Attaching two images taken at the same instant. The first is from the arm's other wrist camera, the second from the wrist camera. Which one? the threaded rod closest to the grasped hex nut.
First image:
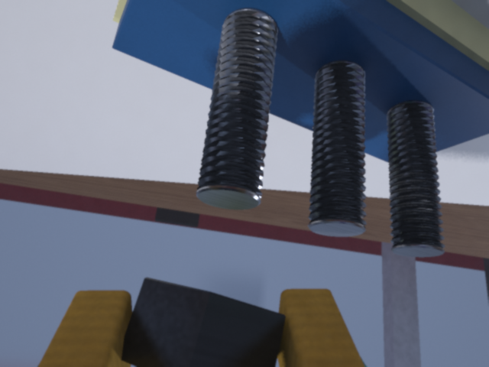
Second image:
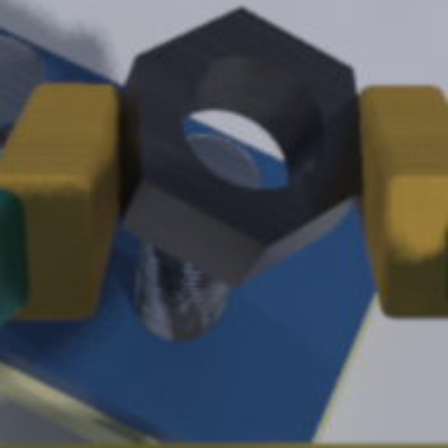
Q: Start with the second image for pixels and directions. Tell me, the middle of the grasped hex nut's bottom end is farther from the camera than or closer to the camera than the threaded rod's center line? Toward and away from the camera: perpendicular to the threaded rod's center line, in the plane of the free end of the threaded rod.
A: Closer

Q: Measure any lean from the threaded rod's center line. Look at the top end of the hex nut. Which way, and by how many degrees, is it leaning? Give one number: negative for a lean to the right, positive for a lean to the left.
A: -8°

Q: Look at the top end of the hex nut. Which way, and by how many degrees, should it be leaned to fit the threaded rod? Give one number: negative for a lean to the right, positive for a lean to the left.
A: +8°

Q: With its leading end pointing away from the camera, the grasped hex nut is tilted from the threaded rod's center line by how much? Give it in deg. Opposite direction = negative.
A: -2

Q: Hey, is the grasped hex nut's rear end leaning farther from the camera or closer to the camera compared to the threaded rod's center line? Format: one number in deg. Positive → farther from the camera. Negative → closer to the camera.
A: 2
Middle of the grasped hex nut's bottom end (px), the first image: (217, 298)
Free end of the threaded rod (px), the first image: (228, 200)
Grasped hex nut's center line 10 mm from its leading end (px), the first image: (202, 353)
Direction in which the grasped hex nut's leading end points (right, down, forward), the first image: [0.25, -0.90, 0.35]
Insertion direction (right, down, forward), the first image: [0.11, -0.93, 0.35]
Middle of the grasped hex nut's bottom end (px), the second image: (222, 171)
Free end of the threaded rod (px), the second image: (206, 182)
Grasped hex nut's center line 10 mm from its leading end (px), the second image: (245, 135)
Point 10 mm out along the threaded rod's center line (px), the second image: (213, 151)
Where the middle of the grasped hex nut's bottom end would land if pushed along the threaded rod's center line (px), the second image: (204, 241)
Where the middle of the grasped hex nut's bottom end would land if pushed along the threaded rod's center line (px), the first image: (231, 188)

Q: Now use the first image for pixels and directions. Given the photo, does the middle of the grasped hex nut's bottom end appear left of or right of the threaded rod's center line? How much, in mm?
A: 0.3 mm right
